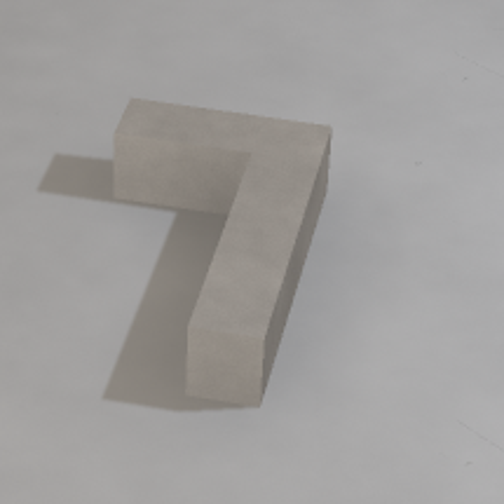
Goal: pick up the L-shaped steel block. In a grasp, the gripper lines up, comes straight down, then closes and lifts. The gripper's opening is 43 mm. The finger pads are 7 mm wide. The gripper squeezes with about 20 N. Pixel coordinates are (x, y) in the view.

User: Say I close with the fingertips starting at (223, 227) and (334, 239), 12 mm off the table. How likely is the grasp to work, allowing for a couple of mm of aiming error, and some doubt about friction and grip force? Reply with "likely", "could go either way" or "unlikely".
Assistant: likely
